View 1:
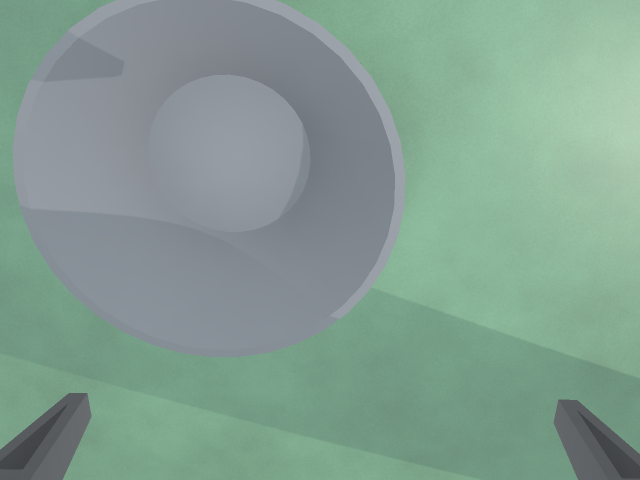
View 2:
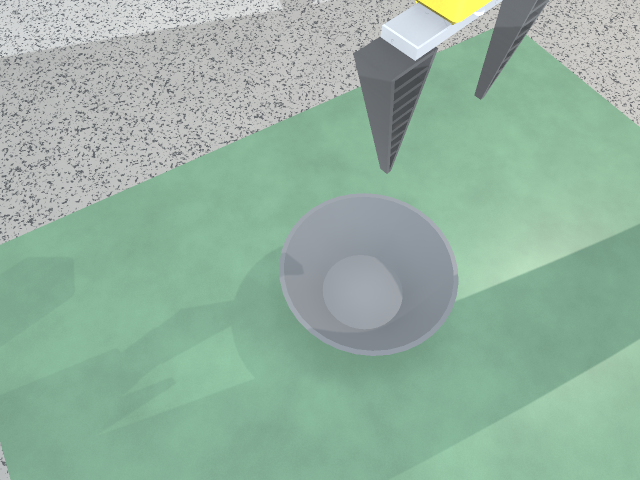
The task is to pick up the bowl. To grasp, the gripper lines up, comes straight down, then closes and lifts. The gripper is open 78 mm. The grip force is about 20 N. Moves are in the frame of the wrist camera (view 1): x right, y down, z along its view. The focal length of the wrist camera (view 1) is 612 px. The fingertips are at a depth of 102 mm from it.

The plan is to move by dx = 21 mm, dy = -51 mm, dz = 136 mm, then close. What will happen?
It swings in the fingers, since they grip too far from its center of mass.

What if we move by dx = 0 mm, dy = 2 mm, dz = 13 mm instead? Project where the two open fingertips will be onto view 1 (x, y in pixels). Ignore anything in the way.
(115, 397) and (529, 403)
